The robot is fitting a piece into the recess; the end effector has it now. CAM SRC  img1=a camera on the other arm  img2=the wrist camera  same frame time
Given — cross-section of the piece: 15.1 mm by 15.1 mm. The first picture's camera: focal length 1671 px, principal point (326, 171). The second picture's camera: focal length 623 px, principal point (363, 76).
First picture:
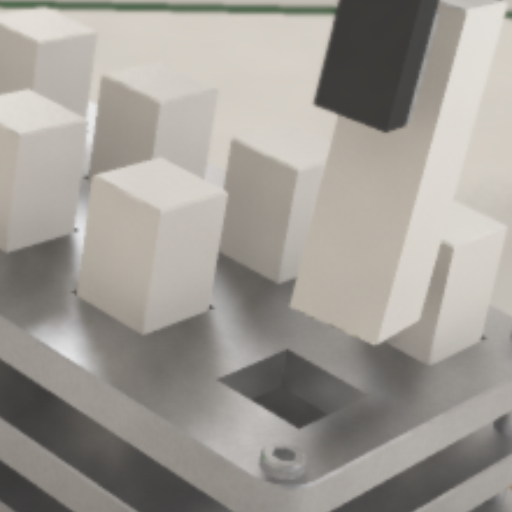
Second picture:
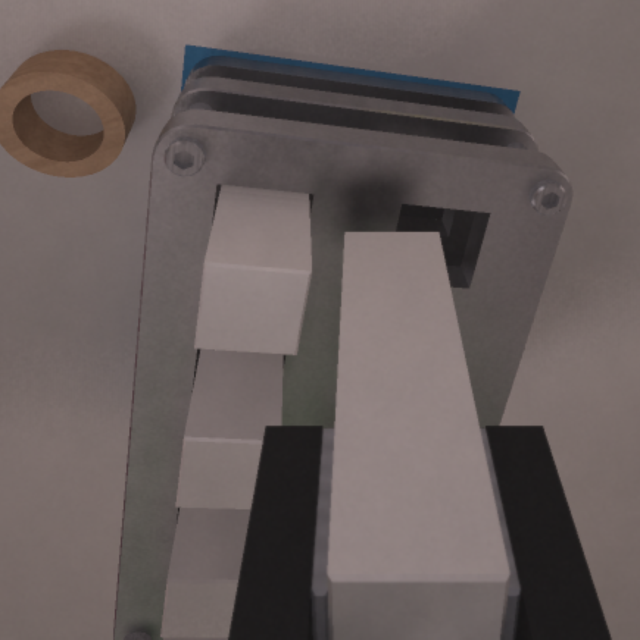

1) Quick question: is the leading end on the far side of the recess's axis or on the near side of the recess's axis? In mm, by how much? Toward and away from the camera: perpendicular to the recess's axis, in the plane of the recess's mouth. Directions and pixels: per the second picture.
near side, 5.8 mm

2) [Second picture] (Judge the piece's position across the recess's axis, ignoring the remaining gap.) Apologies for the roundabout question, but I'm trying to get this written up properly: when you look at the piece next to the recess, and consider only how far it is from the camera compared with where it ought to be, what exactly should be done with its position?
Move it farther from the camera

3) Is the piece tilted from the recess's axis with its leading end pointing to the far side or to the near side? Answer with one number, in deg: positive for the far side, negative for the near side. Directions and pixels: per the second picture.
+2

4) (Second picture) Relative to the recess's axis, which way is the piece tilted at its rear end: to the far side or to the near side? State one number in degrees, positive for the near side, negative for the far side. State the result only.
+2

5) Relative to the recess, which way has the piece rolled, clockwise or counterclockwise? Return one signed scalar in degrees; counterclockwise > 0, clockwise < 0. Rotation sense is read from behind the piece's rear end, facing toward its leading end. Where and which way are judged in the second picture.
+10

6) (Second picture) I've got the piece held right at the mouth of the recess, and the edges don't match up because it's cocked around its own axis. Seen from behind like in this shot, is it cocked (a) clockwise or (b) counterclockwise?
b
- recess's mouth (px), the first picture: (293, 387)
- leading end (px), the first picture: (354, 315)
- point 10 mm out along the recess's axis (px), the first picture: (304, 329)
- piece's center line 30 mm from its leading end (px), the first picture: (403, 132)
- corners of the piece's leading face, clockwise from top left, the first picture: (289, 308), (335, 286), (418, 322), (375, 347)
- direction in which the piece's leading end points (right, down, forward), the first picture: [-0.23, 0.92, 0.30]
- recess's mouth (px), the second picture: (436, 247)
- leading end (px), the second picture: (391, 270)
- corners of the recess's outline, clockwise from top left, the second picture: (401, 203), (490, 213), (469, 288), (384, 281)
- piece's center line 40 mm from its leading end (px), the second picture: (407, 504)
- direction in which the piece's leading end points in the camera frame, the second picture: [0.00, -0.32, 0.95]
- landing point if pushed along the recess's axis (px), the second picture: (383, 235)
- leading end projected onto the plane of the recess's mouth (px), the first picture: (343, 371)
